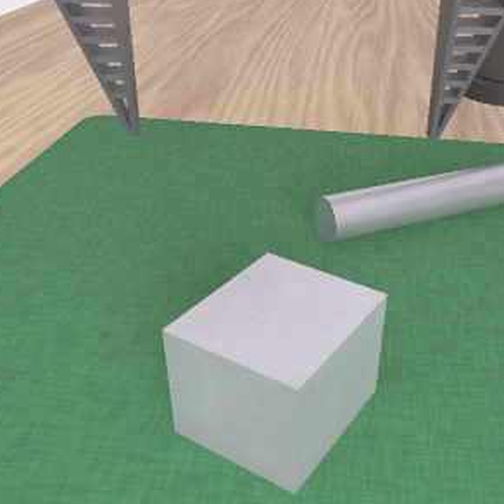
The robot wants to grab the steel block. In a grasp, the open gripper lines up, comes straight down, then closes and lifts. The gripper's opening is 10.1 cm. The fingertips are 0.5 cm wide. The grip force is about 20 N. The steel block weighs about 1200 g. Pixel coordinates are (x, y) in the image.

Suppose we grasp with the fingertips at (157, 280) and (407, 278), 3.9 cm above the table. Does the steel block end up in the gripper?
No.
